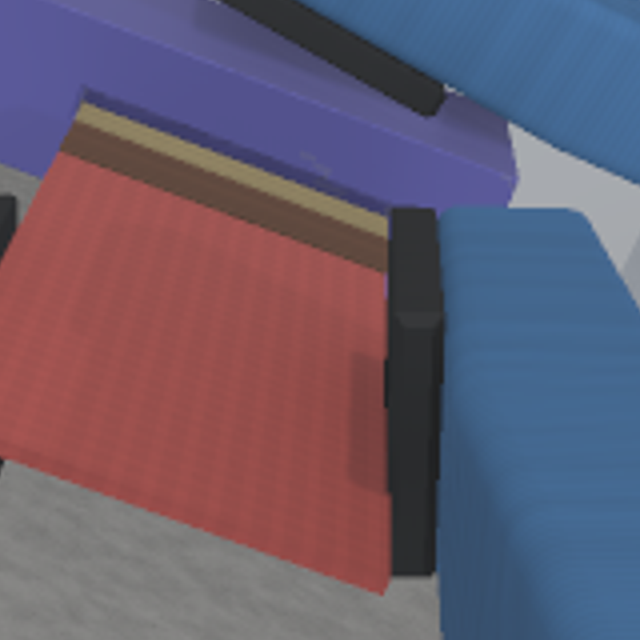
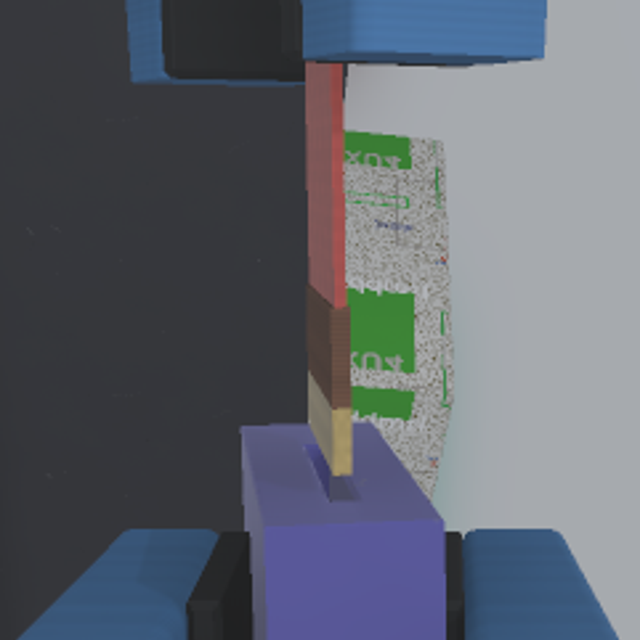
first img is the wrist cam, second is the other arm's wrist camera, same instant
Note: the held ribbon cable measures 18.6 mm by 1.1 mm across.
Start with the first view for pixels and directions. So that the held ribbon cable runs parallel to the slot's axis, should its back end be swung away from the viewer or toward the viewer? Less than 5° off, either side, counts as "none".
none
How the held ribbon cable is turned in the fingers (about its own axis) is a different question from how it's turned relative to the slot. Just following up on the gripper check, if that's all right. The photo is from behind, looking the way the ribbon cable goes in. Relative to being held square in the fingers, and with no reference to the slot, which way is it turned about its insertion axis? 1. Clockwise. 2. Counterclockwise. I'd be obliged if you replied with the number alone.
1
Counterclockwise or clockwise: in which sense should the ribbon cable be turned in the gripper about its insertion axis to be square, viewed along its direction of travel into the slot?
Counterclockwise
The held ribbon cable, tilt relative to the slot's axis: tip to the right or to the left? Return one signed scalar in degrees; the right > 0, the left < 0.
0
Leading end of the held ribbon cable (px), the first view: (232,169)
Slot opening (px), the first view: (234,162)
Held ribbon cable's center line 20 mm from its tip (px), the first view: (208,277)
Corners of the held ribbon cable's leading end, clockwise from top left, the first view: (83,102), (387,218), (380,235), (76,120)
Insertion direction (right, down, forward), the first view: [0.00, -0.27, 0.96]
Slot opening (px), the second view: (329,469)
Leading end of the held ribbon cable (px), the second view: (328,447)
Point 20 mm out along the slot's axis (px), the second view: (321,158)
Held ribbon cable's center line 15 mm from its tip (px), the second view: (324,215)
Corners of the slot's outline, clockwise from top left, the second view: (306,444), (328,444), (357,499), (331,500)
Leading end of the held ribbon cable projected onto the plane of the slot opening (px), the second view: (329,469)
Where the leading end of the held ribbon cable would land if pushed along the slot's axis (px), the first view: (234,162)
